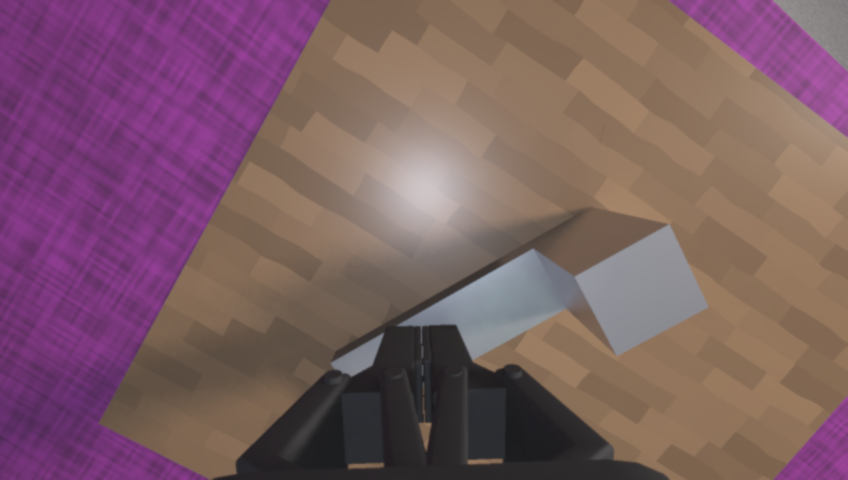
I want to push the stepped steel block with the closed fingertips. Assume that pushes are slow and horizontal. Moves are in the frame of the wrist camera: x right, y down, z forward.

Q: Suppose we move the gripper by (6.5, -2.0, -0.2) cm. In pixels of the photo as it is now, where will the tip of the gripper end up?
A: (612, 295)

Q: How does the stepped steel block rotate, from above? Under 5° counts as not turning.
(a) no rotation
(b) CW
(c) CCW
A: a
